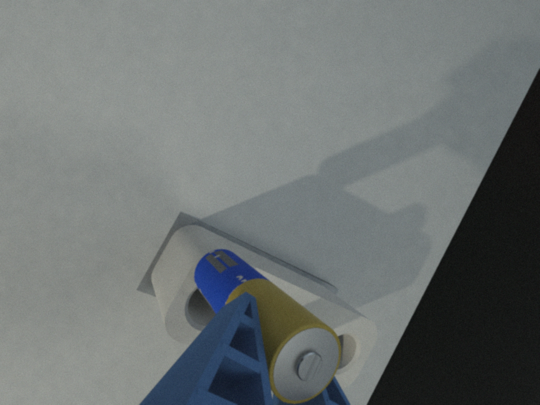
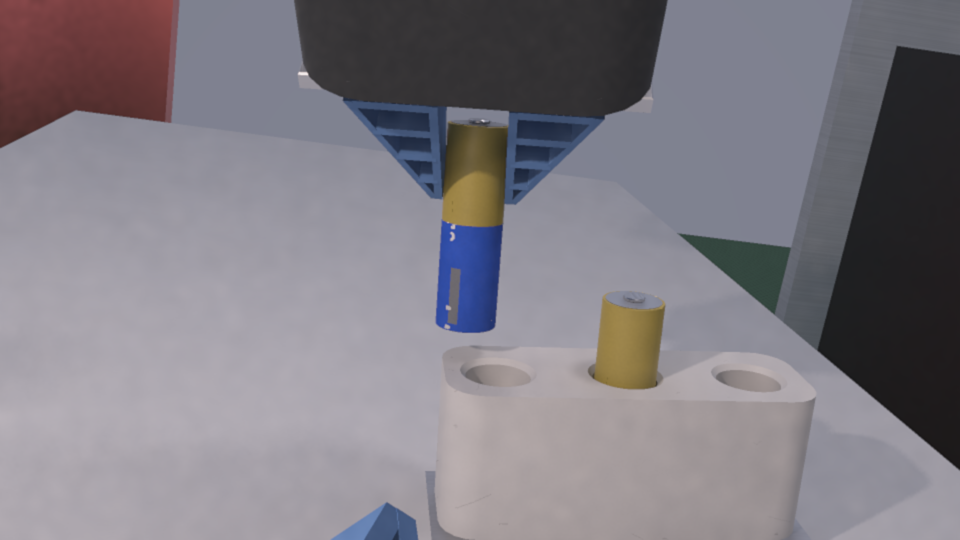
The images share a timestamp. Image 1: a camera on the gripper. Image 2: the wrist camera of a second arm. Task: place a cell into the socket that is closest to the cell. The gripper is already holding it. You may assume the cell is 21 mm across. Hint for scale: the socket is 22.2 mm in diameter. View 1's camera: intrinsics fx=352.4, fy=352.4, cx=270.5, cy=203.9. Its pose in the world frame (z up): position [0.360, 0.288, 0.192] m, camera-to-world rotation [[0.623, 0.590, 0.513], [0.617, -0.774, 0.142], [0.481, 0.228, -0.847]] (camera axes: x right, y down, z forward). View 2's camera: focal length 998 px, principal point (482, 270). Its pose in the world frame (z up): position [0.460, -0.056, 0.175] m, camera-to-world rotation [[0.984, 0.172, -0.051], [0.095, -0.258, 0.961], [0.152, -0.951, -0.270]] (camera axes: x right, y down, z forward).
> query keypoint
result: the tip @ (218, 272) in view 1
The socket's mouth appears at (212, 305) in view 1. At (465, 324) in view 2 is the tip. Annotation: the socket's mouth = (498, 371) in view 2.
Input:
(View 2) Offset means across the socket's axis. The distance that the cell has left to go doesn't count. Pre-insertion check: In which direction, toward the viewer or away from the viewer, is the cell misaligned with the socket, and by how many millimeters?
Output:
Away from the viewer, 15.7 mm
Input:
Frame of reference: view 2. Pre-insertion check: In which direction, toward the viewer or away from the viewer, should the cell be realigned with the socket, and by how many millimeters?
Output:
Toward the viewer, 15.7 mm
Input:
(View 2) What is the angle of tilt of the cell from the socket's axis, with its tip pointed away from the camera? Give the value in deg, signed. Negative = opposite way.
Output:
-3
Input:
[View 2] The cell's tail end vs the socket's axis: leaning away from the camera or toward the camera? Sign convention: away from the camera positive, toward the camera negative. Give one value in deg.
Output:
3
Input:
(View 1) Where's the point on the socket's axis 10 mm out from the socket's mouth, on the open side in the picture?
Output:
(219, 315)
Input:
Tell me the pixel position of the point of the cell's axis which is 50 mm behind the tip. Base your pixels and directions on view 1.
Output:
(271, 327)
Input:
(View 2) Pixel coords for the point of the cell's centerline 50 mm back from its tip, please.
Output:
(475, 182)
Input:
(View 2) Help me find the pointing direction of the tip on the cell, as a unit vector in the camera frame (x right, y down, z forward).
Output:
[-0.07, 0.97, 0.23]
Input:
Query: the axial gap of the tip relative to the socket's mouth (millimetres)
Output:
10.3 mm
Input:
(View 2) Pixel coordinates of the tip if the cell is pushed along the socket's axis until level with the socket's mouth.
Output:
(463, 352)
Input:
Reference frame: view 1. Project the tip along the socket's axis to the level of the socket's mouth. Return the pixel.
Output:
(212, 264)
